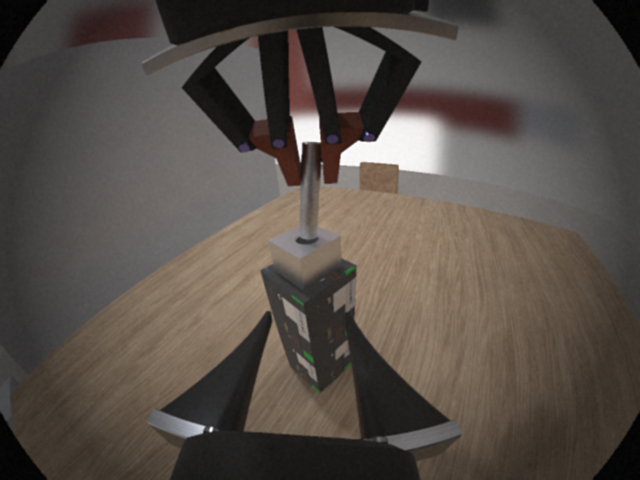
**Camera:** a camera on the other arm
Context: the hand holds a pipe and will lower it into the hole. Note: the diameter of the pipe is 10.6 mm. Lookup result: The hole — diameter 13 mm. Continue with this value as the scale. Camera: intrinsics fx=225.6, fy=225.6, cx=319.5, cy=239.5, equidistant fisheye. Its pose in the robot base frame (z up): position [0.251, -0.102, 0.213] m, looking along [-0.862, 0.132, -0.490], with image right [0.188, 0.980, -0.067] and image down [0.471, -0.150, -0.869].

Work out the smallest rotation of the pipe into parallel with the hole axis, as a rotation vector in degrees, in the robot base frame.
[7, -2, 0]

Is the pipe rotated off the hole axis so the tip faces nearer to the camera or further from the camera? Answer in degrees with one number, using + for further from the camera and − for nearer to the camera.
+1

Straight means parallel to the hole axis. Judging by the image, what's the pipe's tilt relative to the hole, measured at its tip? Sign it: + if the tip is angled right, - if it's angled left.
-7°

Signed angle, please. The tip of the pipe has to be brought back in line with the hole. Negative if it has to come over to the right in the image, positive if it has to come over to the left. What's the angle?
-7°

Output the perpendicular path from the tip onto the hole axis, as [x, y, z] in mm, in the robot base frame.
[-0.2, -0.9, 0.0]

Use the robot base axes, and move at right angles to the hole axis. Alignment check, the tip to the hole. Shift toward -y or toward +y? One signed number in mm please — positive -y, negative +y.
+0.9

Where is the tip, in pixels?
(308, 234)

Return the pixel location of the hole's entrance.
(306, 238)

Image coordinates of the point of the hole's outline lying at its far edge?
(306, 233)

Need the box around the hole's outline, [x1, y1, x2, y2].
[296, 232, 317, 243]

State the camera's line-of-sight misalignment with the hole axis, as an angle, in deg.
61

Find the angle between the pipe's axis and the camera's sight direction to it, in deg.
62

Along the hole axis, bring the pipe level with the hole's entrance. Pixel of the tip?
(308, 237)

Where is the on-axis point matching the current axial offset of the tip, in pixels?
(306, 235)

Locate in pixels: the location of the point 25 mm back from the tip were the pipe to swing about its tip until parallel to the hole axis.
(303, 194)
